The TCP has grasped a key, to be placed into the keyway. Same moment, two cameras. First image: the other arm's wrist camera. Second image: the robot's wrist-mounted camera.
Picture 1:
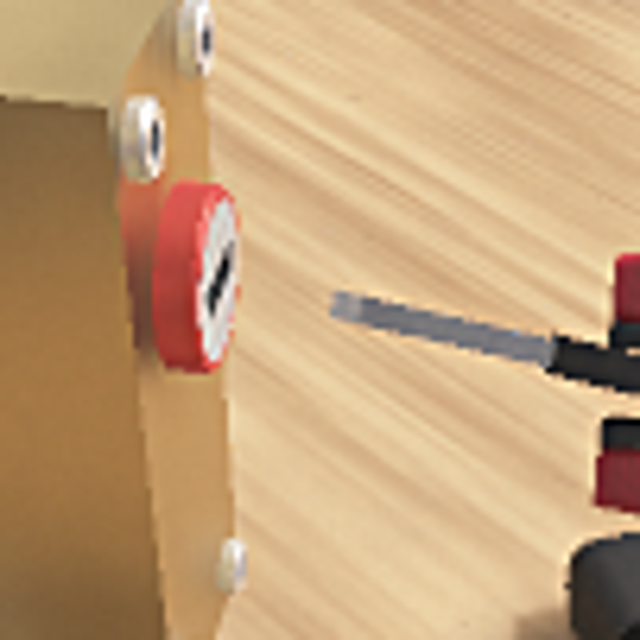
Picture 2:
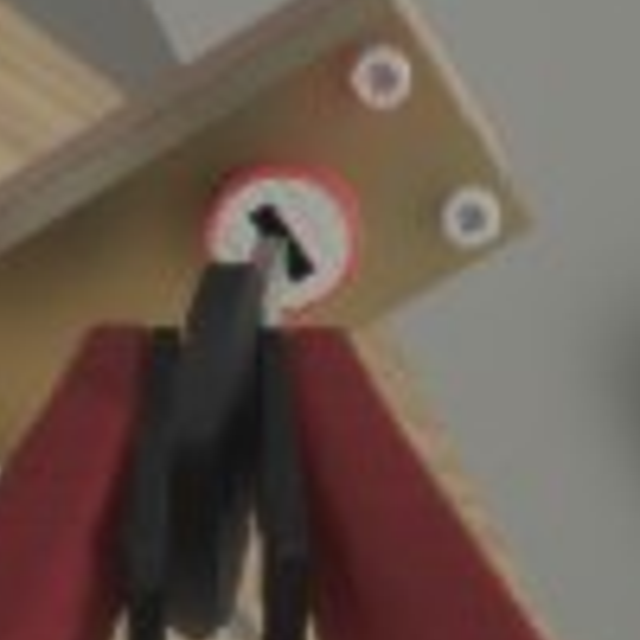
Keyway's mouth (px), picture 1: (219, 281)
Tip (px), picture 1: (333, 303)
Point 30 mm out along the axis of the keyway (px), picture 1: (530, 316)
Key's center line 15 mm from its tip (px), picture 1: (487, 338)
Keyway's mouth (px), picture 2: (281, 242)
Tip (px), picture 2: (273, 267)
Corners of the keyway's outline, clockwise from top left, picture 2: (245, 215), (271, 199), (318, 270), (292, 285)
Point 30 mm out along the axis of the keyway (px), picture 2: (279, 351)
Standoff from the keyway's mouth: 1.14 cm
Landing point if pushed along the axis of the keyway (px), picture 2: (274, 231)
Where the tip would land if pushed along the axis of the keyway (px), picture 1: (215, 290)

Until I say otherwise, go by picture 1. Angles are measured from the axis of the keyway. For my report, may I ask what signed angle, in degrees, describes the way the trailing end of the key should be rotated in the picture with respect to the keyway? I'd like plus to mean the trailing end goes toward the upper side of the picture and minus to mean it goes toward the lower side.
+6.3°

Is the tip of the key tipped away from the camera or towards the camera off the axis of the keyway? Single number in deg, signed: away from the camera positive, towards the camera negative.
-3.7

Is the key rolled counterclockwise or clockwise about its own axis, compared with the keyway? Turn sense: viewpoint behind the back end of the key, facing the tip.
Clockwise

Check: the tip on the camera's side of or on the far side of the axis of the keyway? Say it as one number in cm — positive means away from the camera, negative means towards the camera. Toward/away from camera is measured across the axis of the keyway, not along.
-0.13

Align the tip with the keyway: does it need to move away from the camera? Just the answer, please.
Yes

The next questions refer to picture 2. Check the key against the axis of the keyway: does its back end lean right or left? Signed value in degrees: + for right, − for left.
-6.2
